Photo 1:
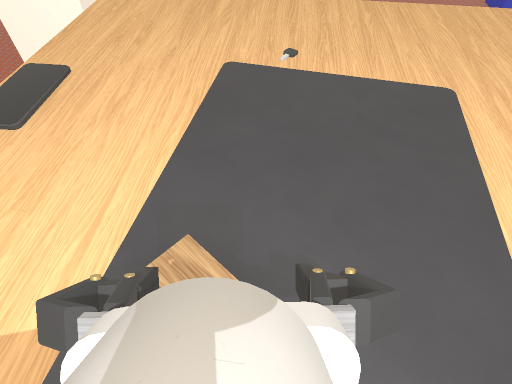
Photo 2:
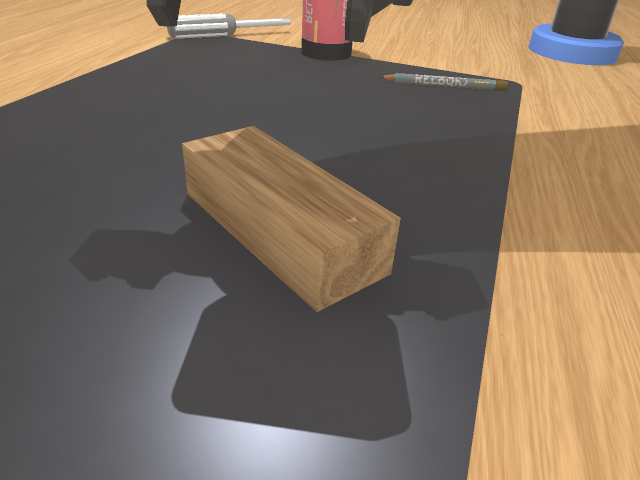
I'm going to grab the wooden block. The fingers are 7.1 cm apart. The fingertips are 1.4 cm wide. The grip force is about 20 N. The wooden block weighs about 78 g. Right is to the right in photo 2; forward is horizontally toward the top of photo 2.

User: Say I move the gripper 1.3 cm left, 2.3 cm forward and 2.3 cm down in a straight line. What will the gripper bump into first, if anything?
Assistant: Nothing
